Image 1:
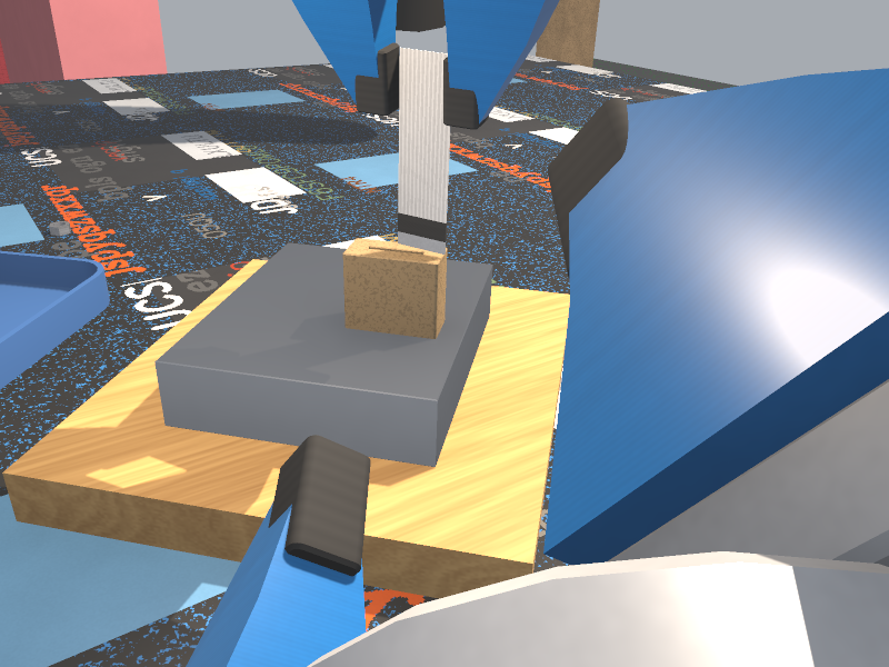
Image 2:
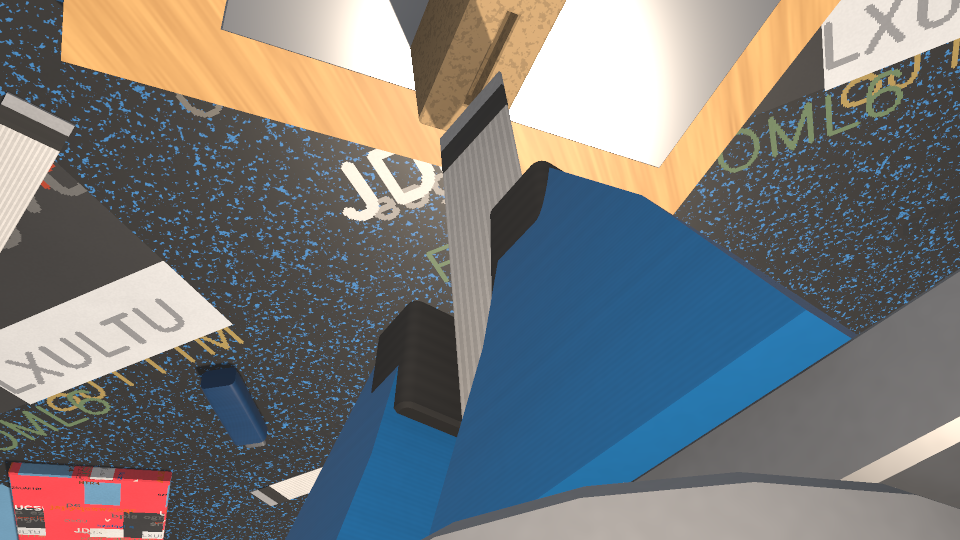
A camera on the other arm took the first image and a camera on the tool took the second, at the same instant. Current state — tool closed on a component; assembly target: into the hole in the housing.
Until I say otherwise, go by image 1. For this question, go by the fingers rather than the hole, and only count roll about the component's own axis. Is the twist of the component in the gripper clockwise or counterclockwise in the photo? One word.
clockwise
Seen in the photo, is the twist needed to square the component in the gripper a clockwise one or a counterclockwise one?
It's a counterclockwise twist.
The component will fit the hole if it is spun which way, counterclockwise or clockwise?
counterclockwise
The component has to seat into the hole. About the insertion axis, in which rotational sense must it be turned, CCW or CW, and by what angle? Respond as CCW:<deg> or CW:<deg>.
CCW:15
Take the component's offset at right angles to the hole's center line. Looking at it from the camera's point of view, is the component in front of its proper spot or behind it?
front
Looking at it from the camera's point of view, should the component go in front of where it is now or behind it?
behind
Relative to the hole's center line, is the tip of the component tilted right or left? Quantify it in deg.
0°
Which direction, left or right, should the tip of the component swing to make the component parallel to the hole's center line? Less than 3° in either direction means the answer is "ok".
ok
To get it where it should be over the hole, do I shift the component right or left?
left
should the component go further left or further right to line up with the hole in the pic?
further left
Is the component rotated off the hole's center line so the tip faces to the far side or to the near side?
Far side
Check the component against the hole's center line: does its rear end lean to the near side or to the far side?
Near side
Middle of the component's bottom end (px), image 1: [421, 248]
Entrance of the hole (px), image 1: [395, 250]
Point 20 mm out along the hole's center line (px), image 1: [395, 186]
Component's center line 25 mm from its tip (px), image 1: [423, 168]
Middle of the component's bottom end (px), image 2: [469, 106]
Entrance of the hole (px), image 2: [490, 62]
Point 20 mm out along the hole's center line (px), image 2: [509, 131]
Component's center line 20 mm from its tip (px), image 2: [479, 179]
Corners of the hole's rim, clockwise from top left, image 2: [507, 11], [518, 15], [474, 107], [463, 104]
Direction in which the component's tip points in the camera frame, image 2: [-0.08, -0.71, 0.70]
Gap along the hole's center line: 1.4 mm
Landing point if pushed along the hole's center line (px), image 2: [468, 102]
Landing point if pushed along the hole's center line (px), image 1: [421, 253]
